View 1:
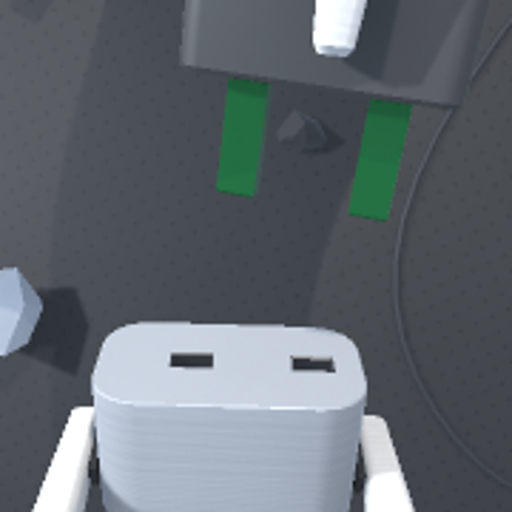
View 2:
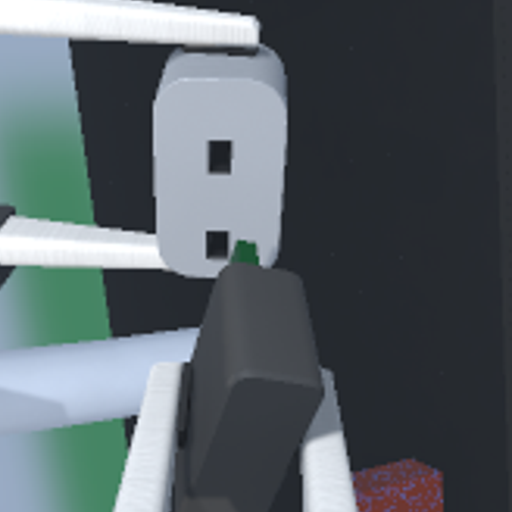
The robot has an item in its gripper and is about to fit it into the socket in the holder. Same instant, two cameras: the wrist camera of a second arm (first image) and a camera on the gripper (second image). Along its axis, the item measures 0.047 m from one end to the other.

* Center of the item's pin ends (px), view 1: x=301, y=205
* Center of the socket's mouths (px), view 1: x=252, y=361
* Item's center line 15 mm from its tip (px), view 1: x=317, y=108
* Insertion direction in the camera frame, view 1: [-0.02, 0.84, 0.54]
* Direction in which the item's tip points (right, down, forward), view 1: [-0.12, 0.88, 0.46]
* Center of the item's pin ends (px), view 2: x=227, y=295
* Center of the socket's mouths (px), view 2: x=218, y=203
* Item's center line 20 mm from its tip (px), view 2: x=233, y=359
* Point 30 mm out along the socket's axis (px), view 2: x=212, y=270
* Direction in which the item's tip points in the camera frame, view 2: [-0.06, -0.70, 0.71]
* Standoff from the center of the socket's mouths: 28.3 mm
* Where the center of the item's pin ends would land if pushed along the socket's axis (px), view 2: x=231, y=230
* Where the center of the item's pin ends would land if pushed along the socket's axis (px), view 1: x=289, y=354

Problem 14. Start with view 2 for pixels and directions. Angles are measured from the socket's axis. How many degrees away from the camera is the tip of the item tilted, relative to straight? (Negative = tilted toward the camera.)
-5°

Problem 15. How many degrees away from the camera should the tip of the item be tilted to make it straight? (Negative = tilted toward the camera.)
5°

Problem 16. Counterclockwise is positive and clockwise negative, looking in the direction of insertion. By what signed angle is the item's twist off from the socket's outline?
-14°

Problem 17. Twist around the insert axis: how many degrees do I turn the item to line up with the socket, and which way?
14°, counterclockwise

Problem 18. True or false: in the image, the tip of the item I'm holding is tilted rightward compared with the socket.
False

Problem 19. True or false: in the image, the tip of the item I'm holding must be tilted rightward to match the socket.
True

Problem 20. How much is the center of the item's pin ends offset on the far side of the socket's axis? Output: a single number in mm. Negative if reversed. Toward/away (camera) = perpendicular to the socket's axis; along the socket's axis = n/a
6.7

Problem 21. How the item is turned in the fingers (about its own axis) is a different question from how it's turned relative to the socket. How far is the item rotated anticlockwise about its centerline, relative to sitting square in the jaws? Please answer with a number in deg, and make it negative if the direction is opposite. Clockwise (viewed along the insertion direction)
-15

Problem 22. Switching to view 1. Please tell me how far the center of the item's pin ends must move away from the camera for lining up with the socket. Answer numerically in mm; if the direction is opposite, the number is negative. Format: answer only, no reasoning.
-3.6

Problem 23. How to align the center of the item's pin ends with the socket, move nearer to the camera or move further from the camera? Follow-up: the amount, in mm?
3.6 mm nearer
